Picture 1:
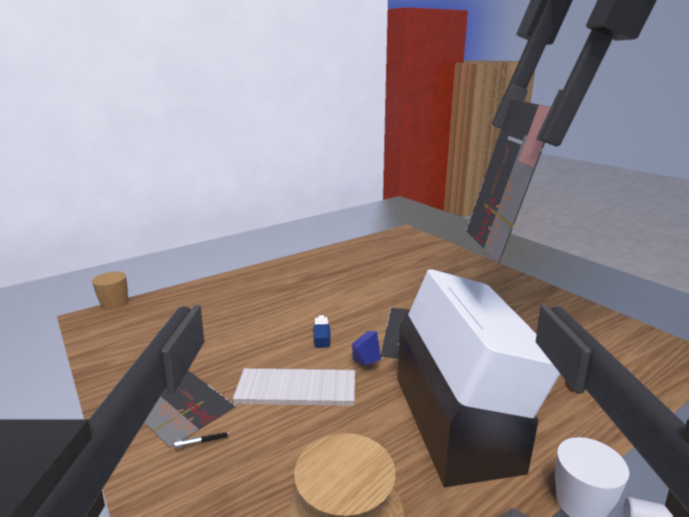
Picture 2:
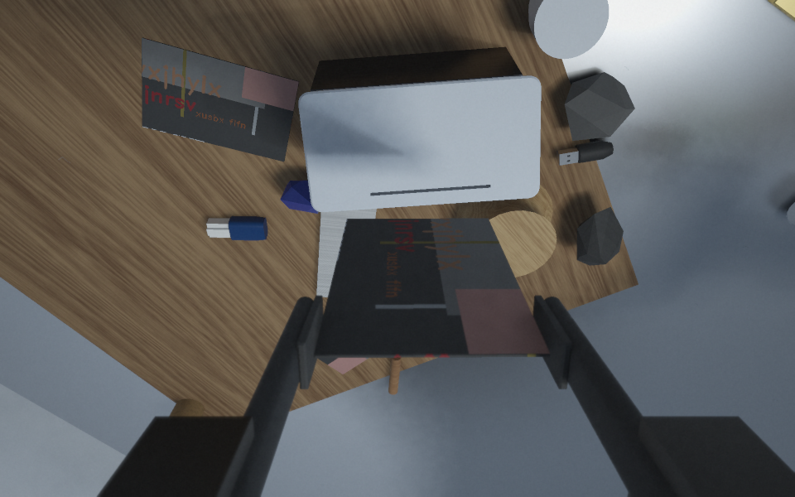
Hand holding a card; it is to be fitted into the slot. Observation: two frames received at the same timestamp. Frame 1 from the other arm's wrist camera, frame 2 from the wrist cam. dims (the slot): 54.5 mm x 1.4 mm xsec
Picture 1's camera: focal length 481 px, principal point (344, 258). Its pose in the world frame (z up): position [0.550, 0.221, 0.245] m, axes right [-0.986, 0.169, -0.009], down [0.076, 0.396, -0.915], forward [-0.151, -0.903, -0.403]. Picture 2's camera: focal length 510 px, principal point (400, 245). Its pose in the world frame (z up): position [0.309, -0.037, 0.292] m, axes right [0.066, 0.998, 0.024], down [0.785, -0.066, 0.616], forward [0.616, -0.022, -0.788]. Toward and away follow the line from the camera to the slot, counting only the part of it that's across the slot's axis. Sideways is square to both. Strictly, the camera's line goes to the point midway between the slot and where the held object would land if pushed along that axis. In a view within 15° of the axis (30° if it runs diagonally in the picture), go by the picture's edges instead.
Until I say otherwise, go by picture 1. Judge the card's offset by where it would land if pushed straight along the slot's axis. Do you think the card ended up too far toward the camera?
No
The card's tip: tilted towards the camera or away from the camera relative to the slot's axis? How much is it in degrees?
away, 3°
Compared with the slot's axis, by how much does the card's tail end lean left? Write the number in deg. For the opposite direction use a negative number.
5
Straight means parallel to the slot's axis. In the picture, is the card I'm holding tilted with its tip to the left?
No
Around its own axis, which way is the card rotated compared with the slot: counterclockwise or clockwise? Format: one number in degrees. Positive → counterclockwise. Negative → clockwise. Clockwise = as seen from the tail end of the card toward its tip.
-4
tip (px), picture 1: (481, 246)
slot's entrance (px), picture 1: (464, 306)
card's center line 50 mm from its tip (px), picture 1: (509, 166)
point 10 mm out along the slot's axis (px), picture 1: (470, 292)
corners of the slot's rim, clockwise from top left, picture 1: (447, 287), (449, 287), (482, 328), (480, 328)
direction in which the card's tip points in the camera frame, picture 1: [-0.23, 0.91, 0.36]
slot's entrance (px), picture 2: (430, 190)
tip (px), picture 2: (417, 219)
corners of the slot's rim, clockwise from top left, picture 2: (372, 192), (488, 184), (488, 187), (372, 195)
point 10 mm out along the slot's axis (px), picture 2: (431, 195)
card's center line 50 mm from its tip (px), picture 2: (424, 281)
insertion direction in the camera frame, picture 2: [0.00, -0.31, 0.95]
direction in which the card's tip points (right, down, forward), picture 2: [-0.01, -0.41, 0.91]
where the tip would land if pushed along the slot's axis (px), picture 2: (414, 197)
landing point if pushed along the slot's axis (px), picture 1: (455, 300)
